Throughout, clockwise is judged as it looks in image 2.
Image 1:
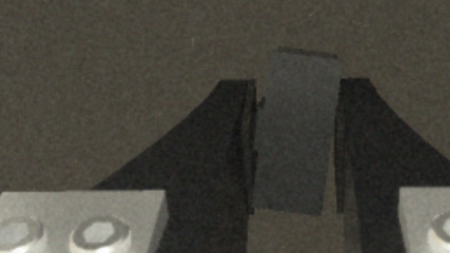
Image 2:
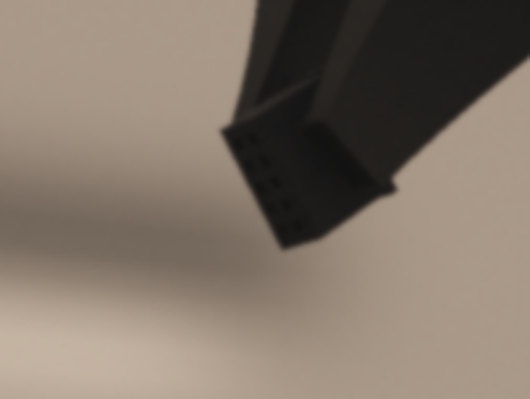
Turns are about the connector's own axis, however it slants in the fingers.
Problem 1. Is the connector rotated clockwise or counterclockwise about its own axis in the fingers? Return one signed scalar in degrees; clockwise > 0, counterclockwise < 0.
-8

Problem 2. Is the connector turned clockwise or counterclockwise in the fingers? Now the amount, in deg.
Counterclockwise, 8°
